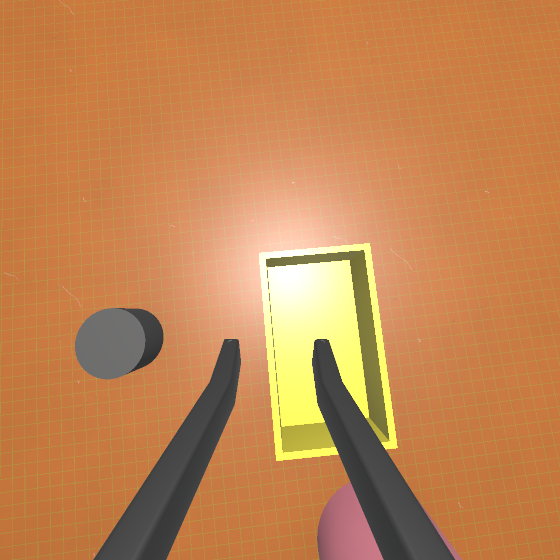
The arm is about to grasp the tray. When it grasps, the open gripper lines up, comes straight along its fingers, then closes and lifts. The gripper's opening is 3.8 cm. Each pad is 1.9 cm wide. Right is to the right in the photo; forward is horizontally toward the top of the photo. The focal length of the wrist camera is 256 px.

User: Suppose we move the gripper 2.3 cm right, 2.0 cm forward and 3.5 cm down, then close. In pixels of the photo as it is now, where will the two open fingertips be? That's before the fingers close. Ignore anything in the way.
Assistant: (282, 312) and (339, 313)

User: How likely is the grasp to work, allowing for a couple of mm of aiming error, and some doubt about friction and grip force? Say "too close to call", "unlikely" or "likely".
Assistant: unlikely

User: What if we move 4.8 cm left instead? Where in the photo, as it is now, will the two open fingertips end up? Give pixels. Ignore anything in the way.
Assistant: (146, 352) and (219, 352)

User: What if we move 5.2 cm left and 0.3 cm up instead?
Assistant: (136, 353) and (212, 353)

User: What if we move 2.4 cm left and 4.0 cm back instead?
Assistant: (190, 434) and (266, 434)

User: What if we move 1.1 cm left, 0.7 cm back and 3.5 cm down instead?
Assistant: (230, 353) and (289, 354)

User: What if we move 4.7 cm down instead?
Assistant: (249, 341) and (303, 341)

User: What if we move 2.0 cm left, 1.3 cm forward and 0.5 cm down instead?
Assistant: (204, 325) and (274, 325)

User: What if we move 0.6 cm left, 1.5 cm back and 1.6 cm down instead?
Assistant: (233, 374) and (299, 374)

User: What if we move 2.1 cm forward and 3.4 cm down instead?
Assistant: (247, 310) and (305, 310)
